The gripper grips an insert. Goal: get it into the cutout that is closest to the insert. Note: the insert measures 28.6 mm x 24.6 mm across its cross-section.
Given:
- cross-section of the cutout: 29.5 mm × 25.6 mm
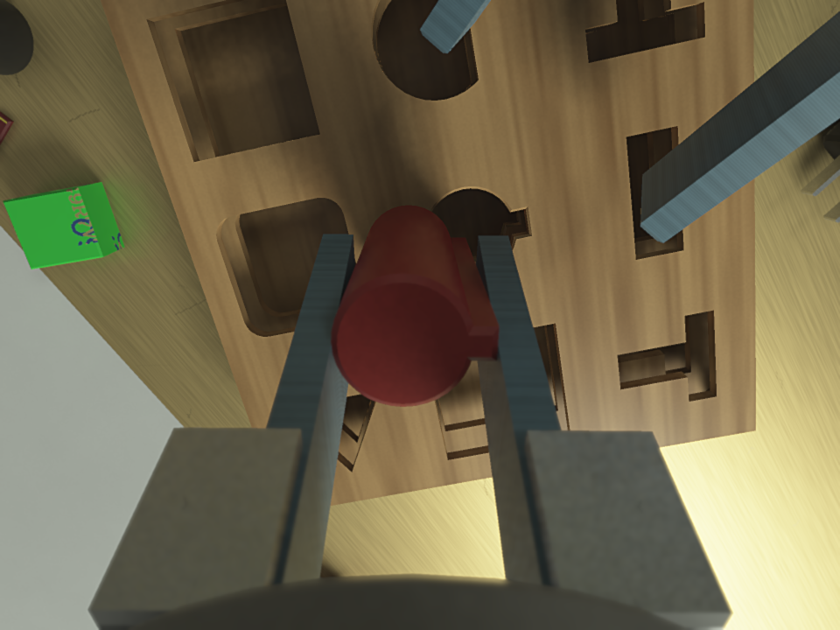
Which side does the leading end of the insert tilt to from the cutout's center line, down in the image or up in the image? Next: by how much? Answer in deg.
0 degrees

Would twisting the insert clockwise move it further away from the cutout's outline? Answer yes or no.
Yes

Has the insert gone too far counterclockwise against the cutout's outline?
No

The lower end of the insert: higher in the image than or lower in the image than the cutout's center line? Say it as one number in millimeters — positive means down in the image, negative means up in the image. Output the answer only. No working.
+4

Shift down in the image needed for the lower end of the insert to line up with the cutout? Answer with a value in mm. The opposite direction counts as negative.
-4
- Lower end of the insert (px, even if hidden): [408, 247]
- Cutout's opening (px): [470, 233]
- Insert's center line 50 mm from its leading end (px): [405, 301]
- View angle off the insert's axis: 13 degrees
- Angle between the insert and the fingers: 16 degrees
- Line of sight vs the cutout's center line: 13 degrees
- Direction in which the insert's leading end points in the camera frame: [0.00, -0.34, 0.94]

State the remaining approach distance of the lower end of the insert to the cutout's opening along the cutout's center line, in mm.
Unclear from nearly end-on: probably 0 to 9 mm. A side view would settle it.
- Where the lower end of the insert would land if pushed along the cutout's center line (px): [408, 247]
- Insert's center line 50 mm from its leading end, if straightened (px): [405, 301]
